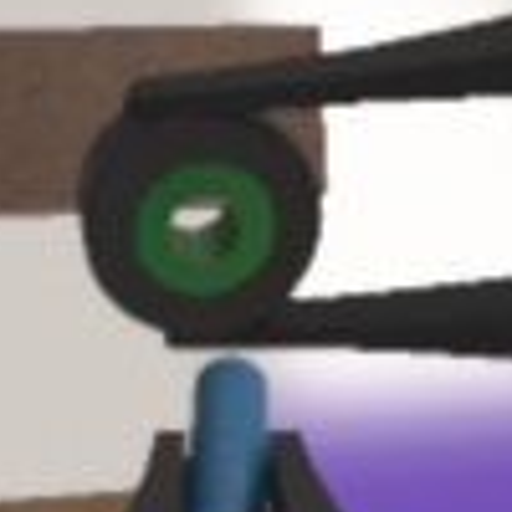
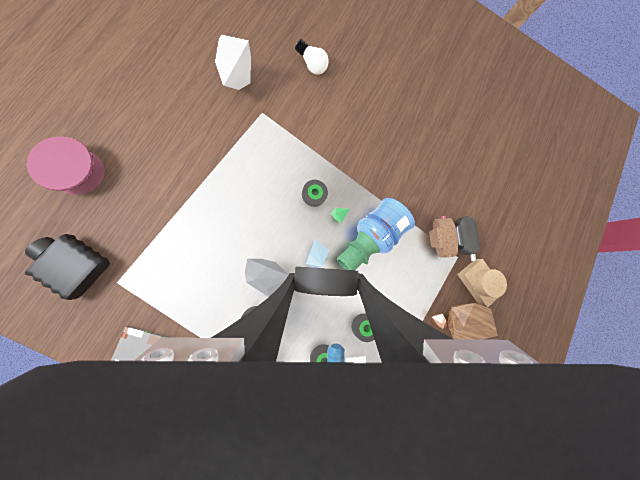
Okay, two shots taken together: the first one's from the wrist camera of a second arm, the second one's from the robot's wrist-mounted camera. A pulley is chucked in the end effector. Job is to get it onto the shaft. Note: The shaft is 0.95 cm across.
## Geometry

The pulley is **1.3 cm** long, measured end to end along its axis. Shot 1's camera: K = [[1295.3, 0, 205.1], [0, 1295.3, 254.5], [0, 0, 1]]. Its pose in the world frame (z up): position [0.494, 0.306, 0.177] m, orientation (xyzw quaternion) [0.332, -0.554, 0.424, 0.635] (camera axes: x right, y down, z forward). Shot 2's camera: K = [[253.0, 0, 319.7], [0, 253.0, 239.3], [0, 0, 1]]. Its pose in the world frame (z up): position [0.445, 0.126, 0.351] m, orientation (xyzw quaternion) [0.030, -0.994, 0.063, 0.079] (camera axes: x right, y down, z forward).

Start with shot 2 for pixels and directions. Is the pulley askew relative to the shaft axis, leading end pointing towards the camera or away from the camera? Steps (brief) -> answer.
If it were straight, the pulley would be seen about 74° from end-on
It's seen about 85° from end-on
Its back end leans 85 - 74 = 11° away from the camera, so its leading end points towards the camera
=> towards
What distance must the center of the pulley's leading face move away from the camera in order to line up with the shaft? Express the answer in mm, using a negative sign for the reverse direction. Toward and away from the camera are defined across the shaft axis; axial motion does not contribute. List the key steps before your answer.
Shot 2: leading end at [325, 292], shaft at [336, 346]
Shot 1: leading end at [205, 230], shaft at [231, 379]
Let g be the gap along the axis, d the offset away from shot 2's camera, and s the offset to the right in shot 2
s ≈ -6.8 mm
In shot 2 it looks 27.5 mm out along the axis: 0.89 g + 0.46 d + 0.01 s = 27.5
In shot 1 it looks -4.4 mm across the axis (right is positive): -0.98 d + 0.19 s = -4.4
Solving: g = 29.3 mm, d = 3.2 mm
=> -3.2
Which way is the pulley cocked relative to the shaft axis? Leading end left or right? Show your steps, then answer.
Leading end at [325, 292]
10 mm back along its center line: [326, 274]
If it were straight, that would be at [325, 274]
The difference has a component of 0.7 px right
At about 1.77 px/mm, that's 0.7 / 1.77 = 0.4 mm
Its back end leans asin(0.4 / 10) = 2° that way, so its leading end points left
=> left
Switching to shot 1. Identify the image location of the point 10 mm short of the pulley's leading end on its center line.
[195, 204]
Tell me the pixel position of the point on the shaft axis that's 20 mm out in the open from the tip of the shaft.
[233, 300]
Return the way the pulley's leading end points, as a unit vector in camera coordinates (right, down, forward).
[0.15, 0.41, -0.90]
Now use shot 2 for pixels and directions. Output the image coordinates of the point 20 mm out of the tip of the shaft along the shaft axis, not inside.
[337, 311]
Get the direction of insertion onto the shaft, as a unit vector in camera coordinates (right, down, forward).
[-0.02, 1.00, 0.08]
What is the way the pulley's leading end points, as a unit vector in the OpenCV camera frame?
[-0.07, 0.99, -0.11]
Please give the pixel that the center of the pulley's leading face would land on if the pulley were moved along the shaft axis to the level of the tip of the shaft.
[324, 342]
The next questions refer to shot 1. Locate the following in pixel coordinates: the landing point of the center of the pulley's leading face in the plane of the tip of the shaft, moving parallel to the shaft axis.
[197, 338]
